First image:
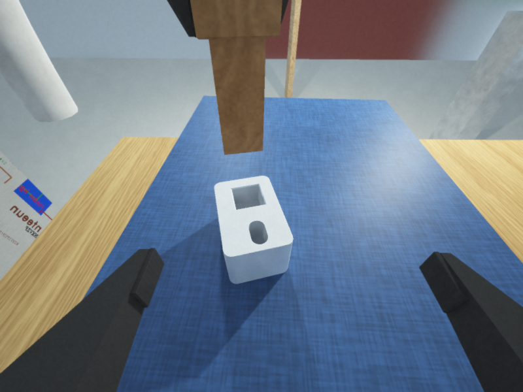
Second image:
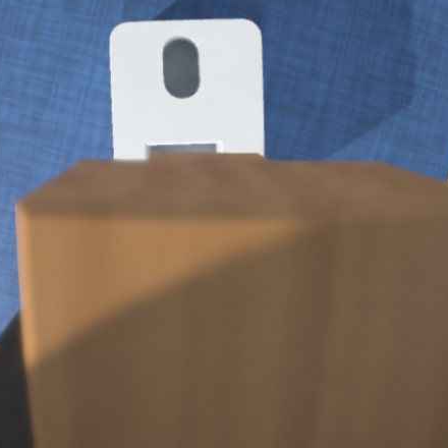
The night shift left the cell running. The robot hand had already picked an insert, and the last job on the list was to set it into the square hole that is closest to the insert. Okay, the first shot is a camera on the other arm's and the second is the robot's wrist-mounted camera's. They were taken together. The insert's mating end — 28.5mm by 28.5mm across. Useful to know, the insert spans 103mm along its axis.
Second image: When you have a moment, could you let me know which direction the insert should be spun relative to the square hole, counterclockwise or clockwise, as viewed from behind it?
Counterclockwise

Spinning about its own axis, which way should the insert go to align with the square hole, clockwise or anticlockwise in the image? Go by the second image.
It should go anticlockwise.

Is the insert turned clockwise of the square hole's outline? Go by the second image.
Yes.

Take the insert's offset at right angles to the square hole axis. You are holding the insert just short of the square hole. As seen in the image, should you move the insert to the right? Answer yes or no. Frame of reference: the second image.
No

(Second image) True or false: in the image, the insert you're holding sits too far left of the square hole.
False

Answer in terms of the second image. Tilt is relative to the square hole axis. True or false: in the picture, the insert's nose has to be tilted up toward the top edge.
True

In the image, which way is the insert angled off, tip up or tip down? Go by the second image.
Tip down

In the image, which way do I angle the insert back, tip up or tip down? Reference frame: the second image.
Tip up

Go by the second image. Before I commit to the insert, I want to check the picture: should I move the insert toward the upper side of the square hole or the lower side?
Move it toward the lower side in the picture.

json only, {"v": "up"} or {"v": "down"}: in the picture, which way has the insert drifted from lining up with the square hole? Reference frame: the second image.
{"v": "up"}
